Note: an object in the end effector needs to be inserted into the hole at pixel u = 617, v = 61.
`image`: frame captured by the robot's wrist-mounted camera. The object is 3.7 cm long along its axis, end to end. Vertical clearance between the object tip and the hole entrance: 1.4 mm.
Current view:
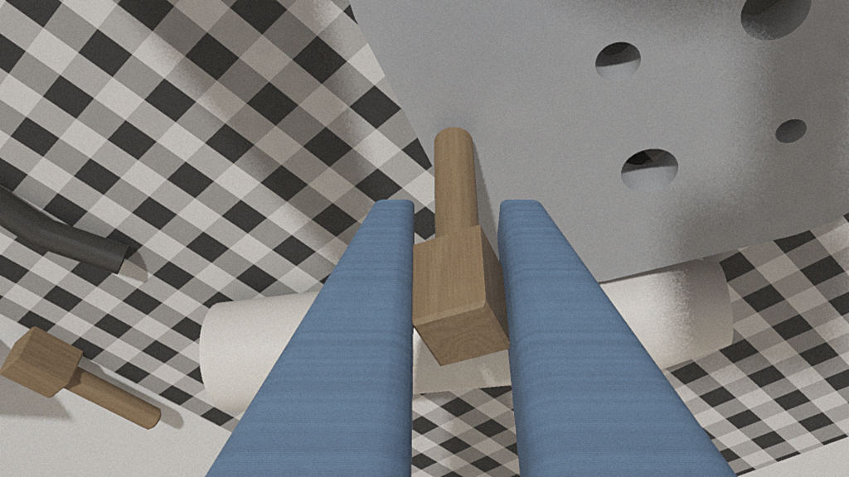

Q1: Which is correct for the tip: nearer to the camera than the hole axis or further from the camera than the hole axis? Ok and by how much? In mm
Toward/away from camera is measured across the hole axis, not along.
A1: 9 mm further

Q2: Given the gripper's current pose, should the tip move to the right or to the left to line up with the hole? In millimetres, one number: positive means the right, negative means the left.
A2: 24

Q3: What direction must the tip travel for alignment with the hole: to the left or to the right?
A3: Right

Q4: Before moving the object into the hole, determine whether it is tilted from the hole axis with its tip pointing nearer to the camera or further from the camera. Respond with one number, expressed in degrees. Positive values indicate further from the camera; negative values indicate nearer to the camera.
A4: -0.8

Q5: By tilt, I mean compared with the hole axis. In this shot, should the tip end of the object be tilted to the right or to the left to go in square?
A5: It should be tilted to the right.

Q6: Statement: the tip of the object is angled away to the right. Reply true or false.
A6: false

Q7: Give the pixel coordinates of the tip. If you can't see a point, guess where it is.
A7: (453, 139)

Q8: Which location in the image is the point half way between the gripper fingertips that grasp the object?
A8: (456, 221)

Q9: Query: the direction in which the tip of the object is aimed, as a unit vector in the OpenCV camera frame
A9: [0.00, -0.70, 0.72]

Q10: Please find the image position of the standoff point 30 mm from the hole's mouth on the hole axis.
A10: (656, 206)

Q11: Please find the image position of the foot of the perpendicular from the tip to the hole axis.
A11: (619, 67)

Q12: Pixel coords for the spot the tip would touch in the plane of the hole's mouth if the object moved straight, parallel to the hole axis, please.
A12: (453, 134)
